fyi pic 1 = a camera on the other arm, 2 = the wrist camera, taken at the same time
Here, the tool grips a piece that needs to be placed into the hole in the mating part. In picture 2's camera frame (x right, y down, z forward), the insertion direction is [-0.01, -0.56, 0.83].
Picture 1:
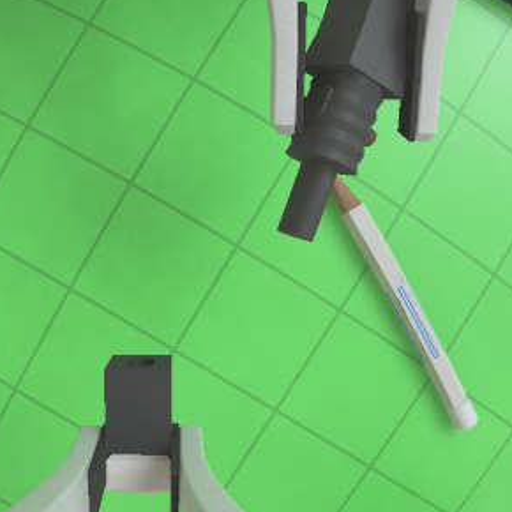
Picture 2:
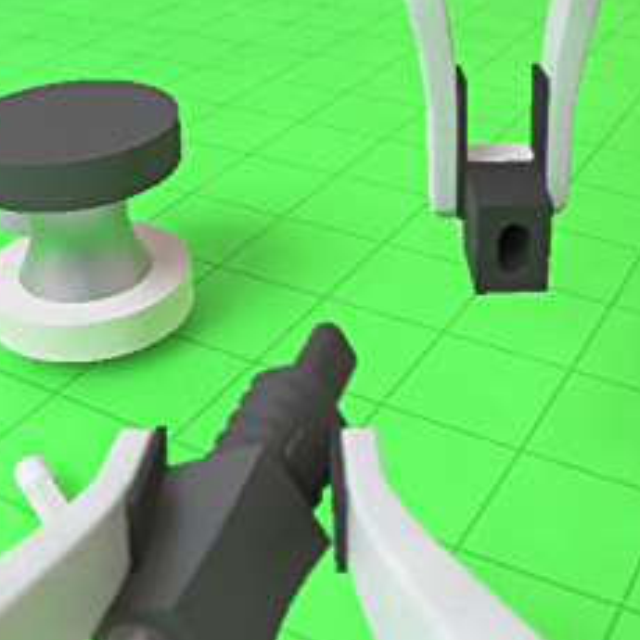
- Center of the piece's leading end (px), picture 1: (294, 236)
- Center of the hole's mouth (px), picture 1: (140, 362)
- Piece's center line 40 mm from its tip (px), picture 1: (360, 49)
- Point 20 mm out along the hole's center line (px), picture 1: (139, 257)
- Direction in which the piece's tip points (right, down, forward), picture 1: [-0.34, 0.92, 0.18]
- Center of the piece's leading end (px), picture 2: (336, 345)
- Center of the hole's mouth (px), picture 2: (513, 250)
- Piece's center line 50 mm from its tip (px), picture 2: (191, 613)
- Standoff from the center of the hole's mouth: 24 mm
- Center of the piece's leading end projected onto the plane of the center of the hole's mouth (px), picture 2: (331, 257)
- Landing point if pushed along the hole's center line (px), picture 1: (291, 362)
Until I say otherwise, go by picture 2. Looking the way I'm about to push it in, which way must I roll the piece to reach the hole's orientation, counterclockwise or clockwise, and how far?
Clockwise, 28°.
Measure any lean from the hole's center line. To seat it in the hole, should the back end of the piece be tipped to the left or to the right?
right
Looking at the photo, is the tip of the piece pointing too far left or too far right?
It's pointing too far right.
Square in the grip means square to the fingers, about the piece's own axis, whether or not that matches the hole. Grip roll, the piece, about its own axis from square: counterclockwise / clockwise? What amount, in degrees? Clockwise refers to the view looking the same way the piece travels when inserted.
Counterclockwise, 31°
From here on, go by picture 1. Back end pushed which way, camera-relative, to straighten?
Toward the camera.
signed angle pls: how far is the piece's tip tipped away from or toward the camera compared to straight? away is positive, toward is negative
-2°
